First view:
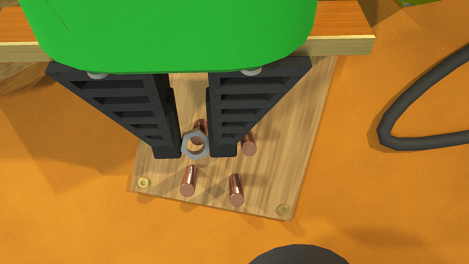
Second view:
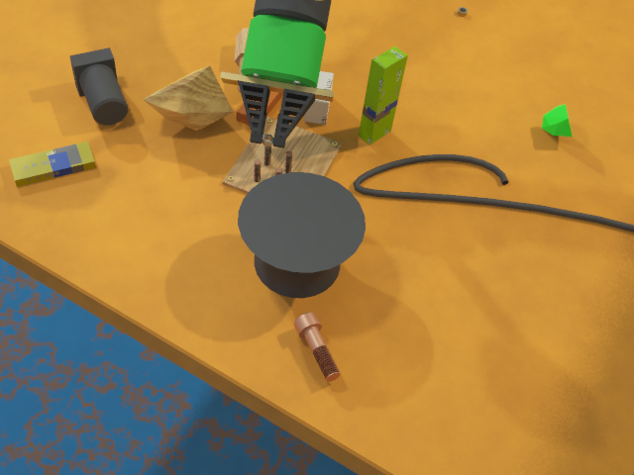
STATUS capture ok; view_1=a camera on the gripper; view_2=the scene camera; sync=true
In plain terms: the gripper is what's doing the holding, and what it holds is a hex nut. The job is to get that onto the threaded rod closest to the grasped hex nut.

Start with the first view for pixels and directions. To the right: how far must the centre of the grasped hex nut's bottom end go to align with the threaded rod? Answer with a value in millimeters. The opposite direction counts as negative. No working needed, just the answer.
0.8

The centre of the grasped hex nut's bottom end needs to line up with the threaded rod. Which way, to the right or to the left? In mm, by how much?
Right, 0.8 mm
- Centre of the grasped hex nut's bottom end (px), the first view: (194, 142)
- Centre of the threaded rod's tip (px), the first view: (197, 138)
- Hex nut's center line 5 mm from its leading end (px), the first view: (195, 145)
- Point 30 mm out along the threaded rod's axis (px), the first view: (190, 163)
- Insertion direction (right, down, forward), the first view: [-0.02, -0.23, 0.97]
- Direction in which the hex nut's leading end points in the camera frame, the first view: [-0.19, -0.21, 0.96]
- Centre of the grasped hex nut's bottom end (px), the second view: (267, 142)
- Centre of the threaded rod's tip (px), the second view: (268, 145)
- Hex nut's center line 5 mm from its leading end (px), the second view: (268, 138)
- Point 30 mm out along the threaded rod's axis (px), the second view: (269, 120)
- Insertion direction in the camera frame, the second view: [-0.08, 0.60, 0.79]
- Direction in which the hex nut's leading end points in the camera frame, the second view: [-0.25, 0.58, 0.78]
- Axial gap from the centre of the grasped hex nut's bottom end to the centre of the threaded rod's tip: 3.8 mm
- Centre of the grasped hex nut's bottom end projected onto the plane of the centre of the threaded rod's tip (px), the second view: (266, 145)
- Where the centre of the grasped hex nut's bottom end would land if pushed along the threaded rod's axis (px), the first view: (195, 139)

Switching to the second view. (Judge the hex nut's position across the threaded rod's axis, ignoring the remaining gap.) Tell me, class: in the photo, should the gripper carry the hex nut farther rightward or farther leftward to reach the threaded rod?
It should carry it farther rightward.

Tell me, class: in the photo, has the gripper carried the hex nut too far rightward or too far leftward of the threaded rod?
It has carried it too far leftward.

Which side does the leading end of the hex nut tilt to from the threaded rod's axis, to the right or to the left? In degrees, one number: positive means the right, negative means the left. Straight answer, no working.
-9.6

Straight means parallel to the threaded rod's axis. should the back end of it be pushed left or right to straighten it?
left
